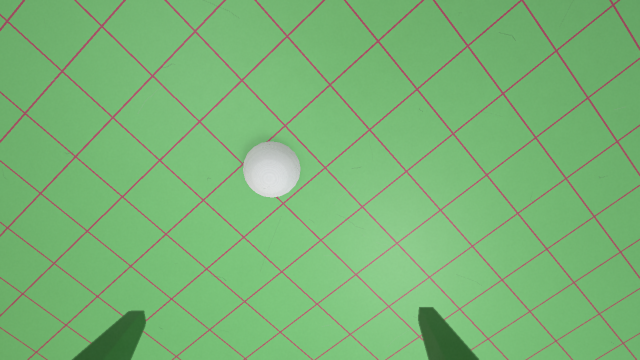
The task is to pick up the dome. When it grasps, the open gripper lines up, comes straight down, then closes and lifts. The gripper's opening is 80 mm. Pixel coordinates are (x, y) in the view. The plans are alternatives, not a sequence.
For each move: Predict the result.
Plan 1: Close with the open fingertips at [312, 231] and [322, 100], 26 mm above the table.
The fingers miss it, and close on air.
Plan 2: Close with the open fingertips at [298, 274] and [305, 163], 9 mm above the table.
The fingers miss it, and close on air.
